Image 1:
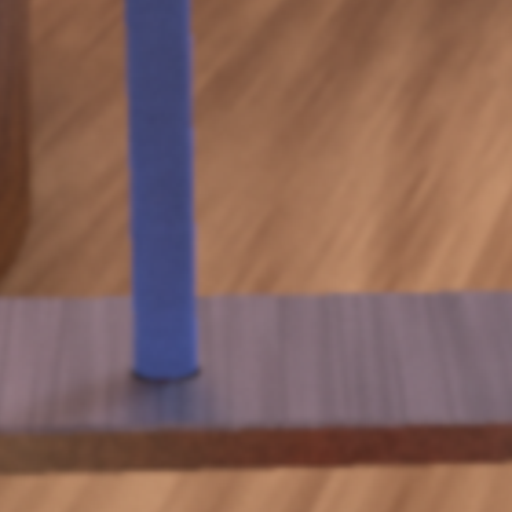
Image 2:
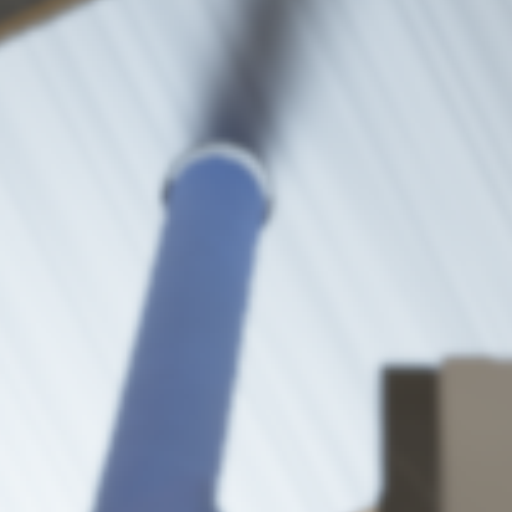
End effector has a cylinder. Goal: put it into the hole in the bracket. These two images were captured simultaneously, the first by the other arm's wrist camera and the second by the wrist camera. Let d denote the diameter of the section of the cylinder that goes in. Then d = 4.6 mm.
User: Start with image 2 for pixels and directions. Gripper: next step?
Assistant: It's lined up and straight, so push it straight in.
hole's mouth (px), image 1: (165, 370)
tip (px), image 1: (165, 367)
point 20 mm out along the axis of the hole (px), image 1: (157, 110)
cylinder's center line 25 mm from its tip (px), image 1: (158, 41)
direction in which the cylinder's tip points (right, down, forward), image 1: [-0.04, 0.94, 0.35]
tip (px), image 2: (217, 201)
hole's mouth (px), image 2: (217, 197)
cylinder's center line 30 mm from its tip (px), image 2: (166, 450)
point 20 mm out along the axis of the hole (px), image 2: (188, 351)
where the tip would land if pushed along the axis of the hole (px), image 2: (217, 200)
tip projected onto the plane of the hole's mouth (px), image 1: (165, 369)
